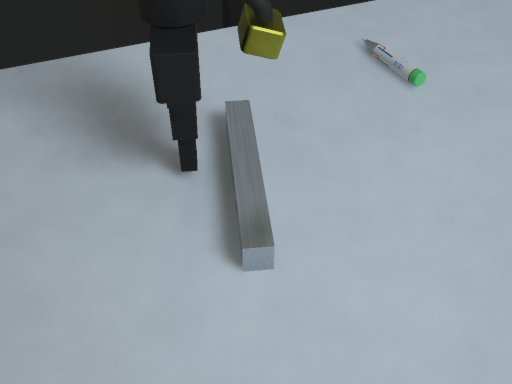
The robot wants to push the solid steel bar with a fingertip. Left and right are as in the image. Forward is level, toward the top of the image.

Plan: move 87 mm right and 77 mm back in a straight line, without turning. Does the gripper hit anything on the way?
Yes.
